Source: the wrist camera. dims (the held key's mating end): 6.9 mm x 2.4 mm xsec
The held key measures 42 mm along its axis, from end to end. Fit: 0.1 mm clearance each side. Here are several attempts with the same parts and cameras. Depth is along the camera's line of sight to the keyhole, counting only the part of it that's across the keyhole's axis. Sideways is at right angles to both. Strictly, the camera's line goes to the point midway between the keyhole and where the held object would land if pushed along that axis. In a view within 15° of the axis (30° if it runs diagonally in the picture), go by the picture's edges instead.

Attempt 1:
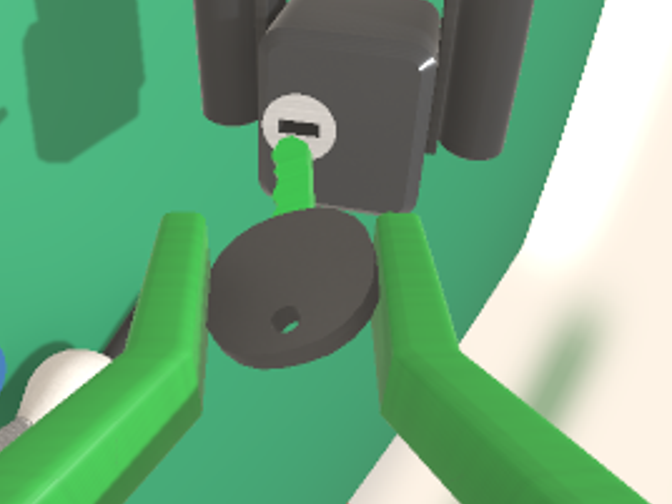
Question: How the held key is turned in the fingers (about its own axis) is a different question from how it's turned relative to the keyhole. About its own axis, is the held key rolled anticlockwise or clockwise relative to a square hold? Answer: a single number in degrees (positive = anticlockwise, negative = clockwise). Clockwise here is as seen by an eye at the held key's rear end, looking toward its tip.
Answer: 22

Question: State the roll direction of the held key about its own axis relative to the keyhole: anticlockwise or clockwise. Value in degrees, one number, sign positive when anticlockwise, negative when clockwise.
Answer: 22

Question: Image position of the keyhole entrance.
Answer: (298, 128)

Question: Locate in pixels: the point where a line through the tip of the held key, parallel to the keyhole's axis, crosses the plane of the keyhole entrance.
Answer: (299, 119)

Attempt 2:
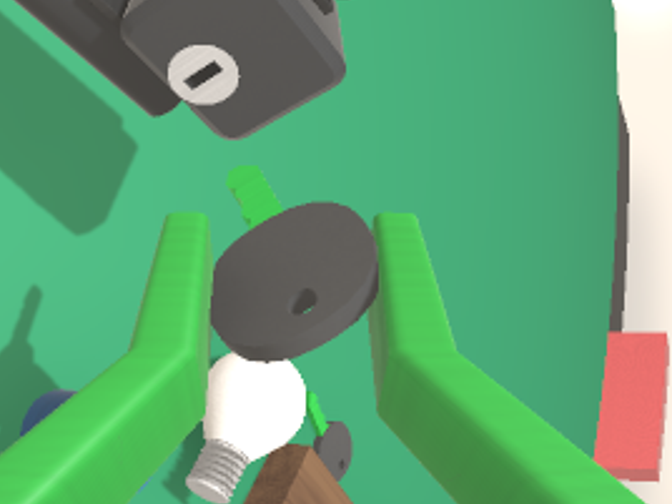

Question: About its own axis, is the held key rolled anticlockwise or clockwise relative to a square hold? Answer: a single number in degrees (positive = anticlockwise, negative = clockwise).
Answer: 26

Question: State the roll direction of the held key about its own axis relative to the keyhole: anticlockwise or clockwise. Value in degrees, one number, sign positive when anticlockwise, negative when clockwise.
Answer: -11

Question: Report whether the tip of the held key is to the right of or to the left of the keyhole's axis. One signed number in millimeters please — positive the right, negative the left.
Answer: 7.8

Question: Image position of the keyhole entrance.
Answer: (203, 75)

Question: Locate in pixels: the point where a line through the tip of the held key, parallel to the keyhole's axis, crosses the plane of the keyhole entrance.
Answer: (242, 103)

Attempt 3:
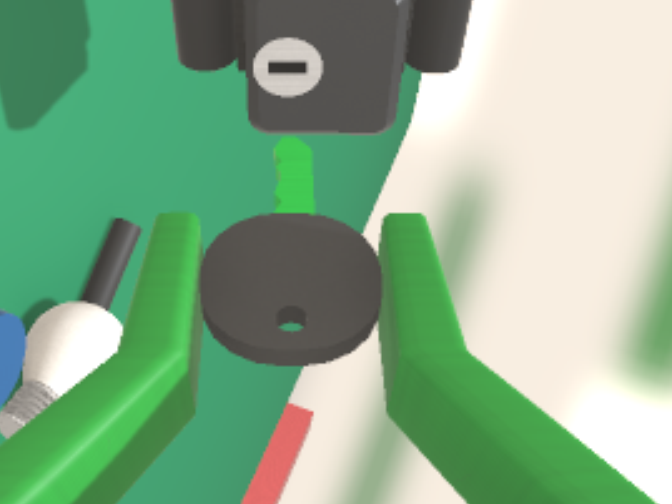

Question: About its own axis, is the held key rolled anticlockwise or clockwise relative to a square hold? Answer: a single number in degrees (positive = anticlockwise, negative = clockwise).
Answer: 0

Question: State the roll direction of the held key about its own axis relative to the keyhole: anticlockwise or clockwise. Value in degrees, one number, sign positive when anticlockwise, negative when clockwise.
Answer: 0

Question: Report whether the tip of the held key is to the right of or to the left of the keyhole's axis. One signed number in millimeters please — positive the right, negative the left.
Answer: 0.0

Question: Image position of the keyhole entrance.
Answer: (287, 67)

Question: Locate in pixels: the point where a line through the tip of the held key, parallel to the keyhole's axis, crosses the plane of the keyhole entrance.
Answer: (287, 67)
